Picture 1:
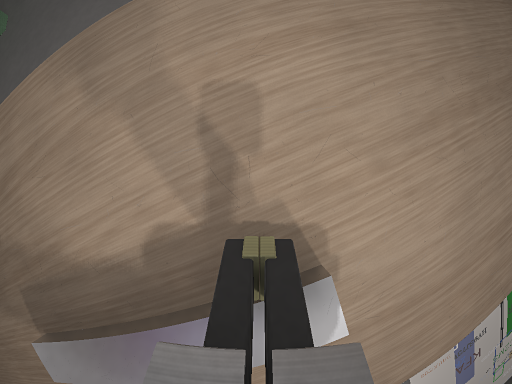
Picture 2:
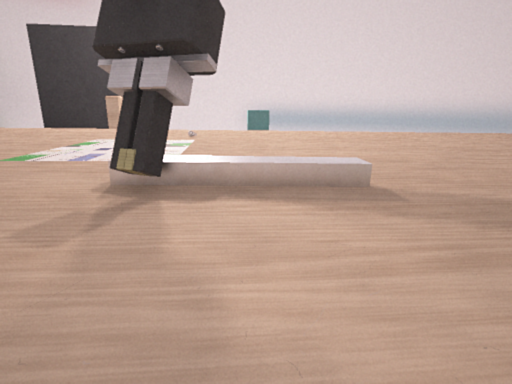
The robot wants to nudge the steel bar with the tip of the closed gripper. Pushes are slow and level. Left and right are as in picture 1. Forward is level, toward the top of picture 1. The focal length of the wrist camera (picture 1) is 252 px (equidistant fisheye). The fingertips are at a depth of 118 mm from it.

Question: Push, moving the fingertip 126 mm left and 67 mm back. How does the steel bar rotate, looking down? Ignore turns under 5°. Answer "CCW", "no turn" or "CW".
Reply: no turn
